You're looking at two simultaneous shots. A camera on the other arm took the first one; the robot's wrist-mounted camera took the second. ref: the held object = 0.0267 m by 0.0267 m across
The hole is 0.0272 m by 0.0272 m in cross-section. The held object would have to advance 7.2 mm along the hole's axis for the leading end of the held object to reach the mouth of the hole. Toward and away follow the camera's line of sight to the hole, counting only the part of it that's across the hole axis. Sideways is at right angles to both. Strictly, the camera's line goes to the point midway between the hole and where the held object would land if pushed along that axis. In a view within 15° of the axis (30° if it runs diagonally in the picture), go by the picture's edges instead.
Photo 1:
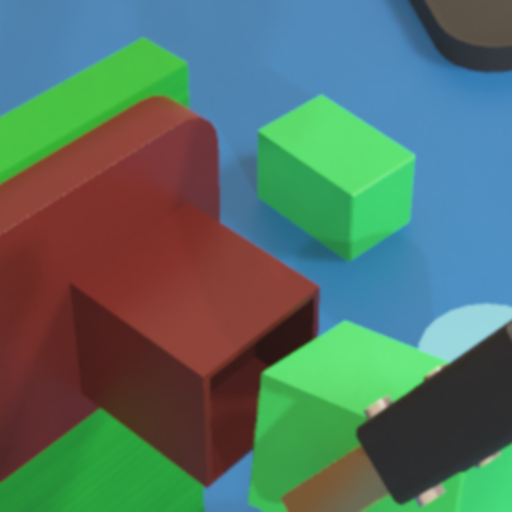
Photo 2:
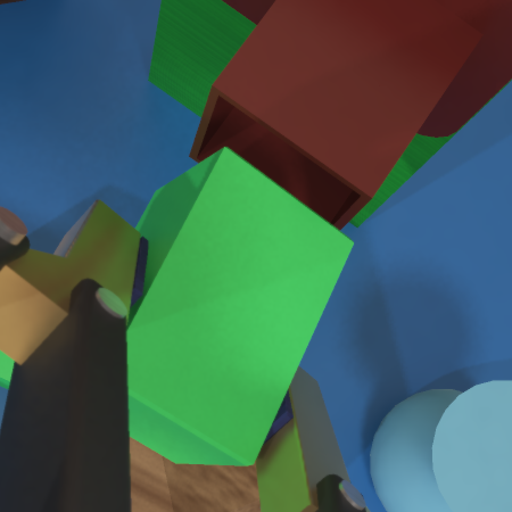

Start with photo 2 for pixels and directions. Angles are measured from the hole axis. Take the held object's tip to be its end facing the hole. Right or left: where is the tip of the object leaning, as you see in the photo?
left

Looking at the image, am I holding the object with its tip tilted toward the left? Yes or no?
Yes

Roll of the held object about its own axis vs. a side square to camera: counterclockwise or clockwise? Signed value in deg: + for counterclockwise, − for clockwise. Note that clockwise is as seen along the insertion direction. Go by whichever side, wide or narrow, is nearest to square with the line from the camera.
-19

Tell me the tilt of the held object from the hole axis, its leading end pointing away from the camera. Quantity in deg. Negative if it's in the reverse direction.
6

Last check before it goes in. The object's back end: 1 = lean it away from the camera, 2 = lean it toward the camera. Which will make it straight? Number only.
1

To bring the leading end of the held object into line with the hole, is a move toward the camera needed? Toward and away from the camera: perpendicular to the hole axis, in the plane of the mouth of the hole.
Yes

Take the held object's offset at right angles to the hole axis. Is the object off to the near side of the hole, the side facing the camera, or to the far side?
far

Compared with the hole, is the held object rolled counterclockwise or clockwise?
Clockwise

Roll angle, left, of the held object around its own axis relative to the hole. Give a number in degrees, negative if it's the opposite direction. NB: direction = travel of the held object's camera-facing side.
-17

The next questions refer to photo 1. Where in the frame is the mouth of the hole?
(263, 387)

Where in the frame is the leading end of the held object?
(295, 408)

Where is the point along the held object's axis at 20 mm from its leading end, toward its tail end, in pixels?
(387, 448)

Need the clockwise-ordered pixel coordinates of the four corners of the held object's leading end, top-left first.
(261, 373), (340, 323), (325, 440), (248, 498)

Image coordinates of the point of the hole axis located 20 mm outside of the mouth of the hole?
(344, 444)

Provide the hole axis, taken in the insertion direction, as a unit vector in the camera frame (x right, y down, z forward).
[-0.78, -0.42, 0.47]

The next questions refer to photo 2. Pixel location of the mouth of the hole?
(271, 175)

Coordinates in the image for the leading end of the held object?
(251, 212)

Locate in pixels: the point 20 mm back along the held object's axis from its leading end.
(201, 311)

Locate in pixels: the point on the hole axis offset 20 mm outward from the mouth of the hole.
(206, 267)

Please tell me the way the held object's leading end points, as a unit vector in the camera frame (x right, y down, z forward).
[0.43, -0.85, 0.31]

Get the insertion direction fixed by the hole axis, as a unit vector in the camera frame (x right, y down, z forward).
[0.56, -0.80, 0.21]

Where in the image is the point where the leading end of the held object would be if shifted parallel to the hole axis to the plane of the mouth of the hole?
(274, 180)

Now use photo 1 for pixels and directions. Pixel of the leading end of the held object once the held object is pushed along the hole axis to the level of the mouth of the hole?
(266, 389)
